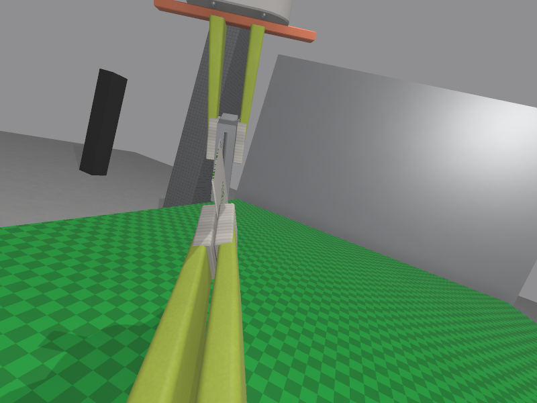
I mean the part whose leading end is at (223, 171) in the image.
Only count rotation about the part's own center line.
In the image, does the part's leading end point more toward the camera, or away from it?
Away
